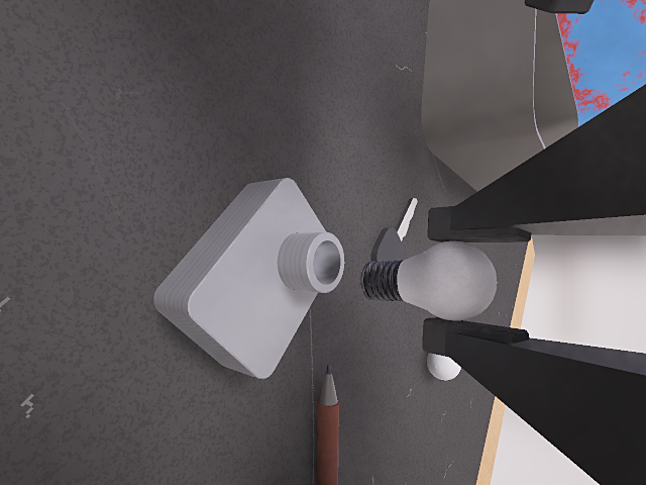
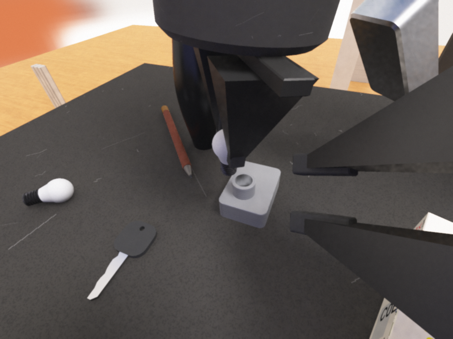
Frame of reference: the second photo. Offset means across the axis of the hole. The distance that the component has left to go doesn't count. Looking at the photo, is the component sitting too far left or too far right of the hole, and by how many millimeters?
Too far left, 10.9 mm
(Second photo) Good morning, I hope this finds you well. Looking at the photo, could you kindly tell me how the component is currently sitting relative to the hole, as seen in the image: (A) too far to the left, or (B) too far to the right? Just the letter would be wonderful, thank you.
A
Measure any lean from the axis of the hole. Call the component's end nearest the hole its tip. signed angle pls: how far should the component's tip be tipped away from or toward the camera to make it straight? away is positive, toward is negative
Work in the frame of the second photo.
-4.1°
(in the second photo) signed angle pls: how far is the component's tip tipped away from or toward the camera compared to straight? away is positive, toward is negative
+4.1°
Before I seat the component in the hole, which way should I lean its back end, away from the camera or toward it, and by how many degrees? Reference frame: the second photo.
Away from the camera, by 4.1 degrees.
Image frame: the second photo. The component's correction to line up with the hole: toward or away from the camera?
Toward
